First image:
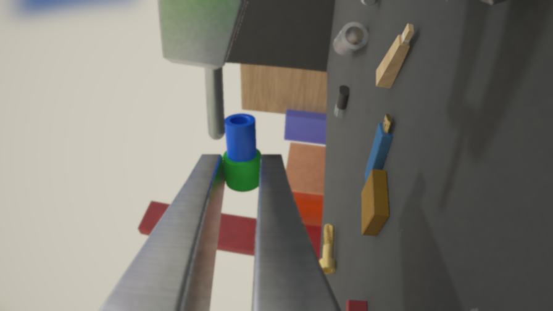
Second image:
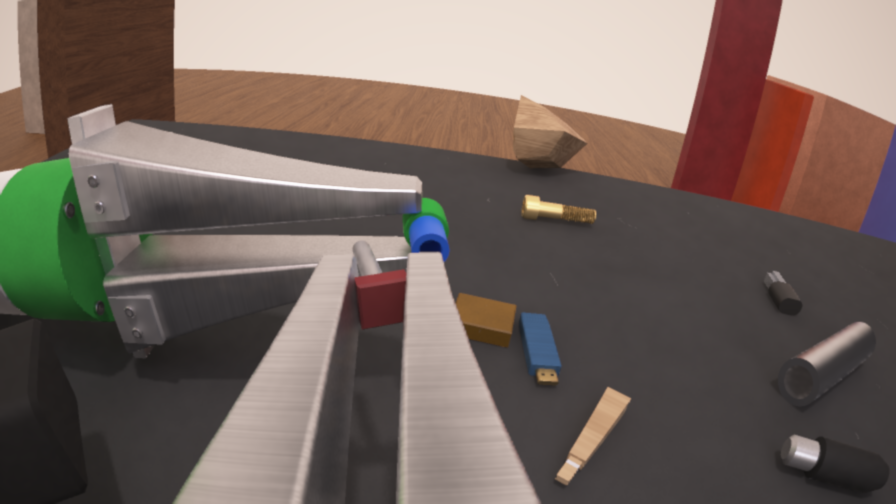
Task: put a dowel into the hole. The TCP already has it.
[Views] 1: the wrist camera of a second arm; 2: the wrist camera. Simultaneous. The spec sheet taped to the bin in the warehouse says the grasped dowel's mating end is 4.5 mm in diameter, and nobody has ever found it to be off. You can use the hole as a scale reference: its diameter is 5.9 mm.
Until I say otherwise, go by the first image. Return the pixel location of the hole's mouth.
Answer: [239, 119]

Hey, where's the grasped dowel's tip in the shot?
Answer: [216, 139]

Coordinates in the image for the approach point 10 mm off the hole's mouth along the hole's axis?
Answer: [238, 89]

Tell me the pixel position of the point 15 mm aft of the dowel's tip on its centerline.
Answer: [214, 81]

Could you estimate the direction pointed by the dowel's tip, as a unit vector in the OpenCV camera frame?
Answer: [0.00, 0.94, 0.35]

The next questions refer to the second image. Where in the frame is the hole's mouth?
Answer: [430, 251]

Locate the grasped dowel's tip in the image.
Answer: [360, 246]

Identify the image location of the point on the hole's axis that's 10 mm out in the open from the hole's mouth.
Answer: [434, 268]

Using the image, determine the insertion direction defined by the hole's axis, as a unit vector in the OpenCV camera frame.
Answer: [-0.11, -0.42, 0.90]

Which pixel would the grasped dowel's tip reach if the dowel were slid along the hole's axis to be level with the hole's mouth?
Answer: [360, 241]

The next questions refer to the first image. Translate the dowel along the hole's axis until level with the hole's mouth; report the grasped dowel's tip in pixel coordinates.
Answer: [218, 149]

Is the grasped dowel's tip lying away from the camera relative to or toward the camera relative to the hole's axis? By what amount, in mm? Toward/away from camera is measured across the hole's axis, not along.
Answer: Toward, 17 mm

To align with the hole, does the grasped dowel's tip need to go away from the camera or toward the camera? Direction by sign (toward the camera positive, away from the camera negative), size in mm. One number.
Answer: -17

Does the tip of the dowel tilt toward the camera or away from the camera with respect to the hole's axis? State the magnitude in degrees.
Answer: Toward, 12 degrees

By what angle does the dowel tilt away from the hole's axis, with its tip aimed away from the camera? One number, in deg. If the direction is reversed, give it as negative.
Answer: -12

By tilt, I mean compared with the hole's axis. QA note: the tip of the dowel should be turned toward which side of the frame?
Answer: Right

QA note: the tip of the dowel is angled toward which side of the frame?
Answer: Left

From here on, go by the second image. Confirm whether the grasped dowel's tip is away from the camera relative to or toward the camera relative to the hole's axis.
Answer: Toward

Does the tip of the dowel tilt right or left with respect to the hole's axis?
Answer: Left

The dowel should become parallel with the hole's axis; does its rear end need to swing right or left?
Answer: Left
